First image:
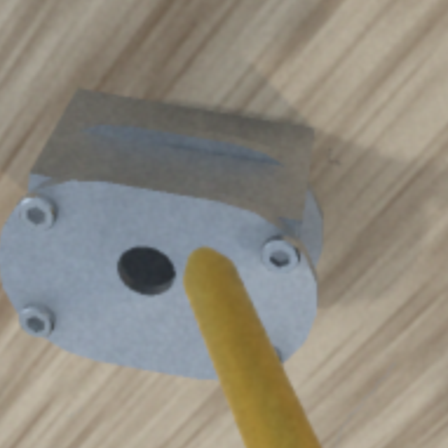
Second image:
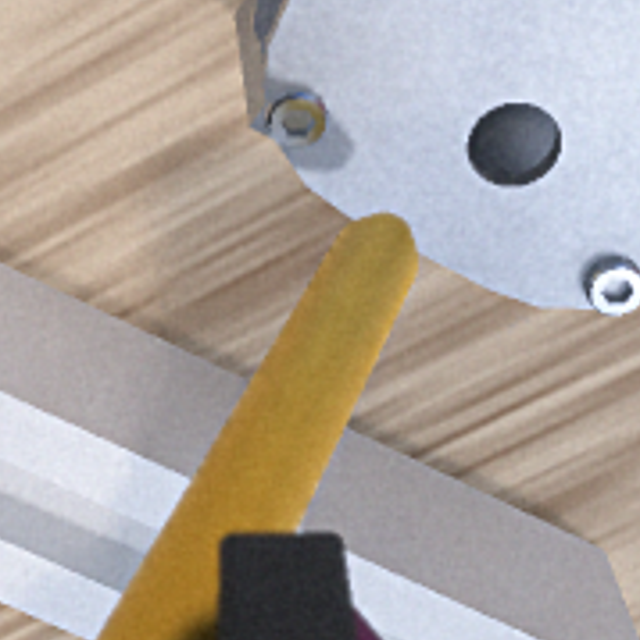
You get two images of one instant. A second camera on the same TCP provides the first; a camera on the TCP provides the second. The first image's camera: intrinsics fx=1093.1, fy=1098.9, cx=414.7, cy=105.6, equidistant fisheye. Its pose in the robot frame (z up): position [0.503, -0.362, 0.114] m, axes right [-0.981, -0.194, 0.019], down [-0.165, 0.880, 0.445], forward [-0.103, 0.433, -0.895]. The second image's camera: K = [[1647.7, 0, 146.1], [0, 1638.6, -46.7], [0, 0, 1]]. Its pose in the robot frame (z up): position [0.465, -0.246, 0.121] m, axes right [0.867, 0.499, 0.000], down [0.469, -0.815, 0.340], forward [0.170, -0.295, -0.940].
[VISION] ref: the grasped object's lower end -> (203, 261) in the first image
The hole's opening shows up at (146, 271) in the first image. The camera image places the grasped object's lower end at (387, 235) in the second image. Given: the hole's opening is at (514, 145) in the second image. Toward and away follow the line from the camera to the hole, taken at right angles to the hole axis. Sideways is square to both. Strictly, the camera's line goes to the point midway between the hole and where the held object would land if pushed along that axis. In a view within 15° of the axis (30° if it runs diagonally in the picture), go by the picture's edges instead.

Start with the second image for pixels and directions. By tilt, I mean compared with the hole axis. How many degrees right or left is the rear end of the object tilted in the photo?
17° left.
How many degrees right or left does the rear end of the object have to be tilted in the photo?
17° right.
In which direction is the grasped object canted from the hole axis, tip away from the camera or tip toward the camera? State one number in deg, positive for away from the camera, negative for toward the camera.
12
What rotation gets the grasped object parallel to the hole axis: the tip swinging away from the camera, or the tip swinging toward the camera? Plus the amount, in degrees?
toward, 12 degrees
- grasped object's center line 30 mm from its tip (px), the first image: (274, 427)
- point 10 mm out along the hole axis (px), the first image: (130, 321)
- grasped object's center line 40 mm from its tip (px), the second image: (222, 545)
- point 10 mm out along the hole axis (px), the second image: (543, 207)
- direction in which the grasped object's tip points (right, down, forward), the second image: [0.35, -0.25, 0.90]
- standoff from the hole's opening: 0.0077 m
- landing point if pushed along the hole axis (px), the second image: (373, 186)
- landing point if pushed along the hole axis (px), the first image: (212, 224)
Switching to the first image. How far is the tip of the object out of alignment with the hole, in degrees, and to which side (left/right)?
18 degrees, left
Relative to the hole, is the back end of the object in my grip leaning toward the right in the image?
Yes
